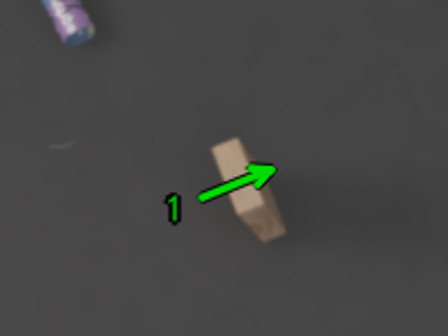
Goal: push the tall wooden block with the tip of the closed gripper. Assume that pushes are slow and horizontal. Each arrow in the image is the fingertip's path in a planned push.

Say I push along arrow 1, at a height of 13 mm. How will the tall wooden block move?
It slides, and turns clockwise by about 65° (seen from above).
